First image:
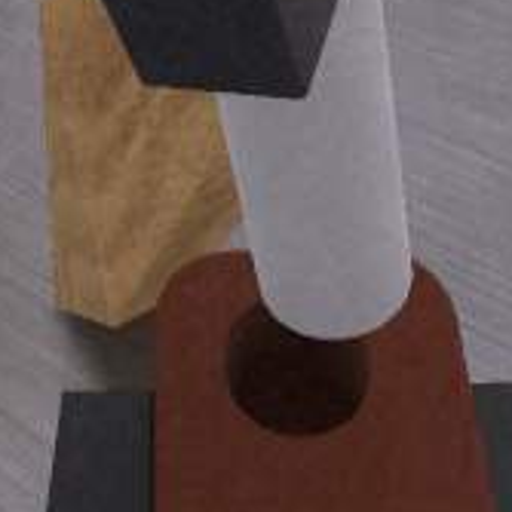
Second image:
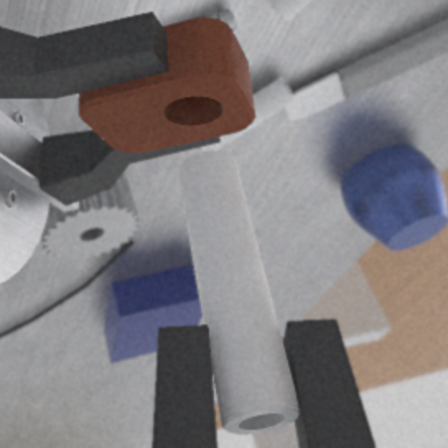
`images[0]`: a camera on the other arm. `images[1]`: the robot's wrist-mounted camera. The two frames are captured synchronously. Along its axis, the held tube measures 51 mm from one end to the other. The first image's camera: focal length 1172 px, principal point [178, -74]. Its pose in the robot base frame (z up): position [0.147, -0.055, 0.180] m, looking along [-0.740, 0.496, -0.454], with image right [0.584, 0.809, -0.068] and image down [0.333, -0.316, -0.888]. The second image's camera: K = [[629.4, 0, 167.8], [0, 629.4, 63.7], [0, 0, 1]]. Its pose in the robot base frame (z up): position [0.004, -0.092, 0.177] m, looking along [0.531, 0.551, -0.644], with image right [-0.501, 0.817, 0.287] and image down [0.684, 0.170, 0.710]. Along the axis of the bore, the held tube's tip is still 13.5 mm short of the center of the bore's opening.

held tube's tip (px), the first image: [334, 273]
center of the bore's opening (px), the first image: [296, 362]
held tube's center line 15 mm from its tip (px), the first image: [313, 151]
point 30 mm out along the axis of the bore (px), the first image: [317, 178]
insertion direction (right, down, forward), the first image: [0.02, 0.72, 0.69]
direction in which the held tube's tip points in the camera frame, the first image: [0.18, 0.81, 0.55]
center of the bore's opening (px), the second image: [193, 111]
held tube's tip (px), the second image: [207, 168]
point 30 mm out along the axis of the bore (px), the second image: [202, 239]
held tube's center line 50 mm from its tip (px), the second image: [259, 413]
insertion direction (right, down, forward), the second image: [-0.04, -0.84, 0.55]
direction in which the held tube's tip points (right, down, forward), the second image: [-0.13, -0.69, 0.71]
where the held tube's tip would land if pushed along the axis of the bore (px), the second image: [202, 115]
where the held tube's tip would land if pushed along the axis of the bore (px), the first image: [323, 347]

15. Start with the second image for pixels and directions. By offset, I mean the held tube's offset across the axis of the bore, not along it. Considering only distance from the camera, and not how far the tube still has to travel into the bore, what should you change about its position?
Move it closer to the camera

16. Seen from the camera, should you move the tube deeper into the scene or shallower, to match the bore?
Shallower

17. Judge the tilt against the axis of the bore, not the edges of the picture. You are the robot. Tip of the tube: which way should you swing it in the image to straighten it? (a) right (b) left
a

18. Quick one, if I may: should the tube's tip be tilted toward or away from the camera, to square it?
Toward

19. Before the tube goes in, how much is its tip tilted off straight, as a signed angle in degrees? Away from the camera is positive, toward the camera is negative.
+12°

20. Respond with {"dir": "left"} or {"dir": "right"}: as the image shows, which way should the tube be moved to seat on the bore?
{"dir": "left"}

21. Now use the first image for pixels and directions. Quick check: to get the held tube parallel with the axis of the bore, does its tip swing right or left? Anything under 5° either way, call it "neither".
left

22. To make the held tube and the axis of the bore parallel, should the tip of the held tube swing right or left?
left
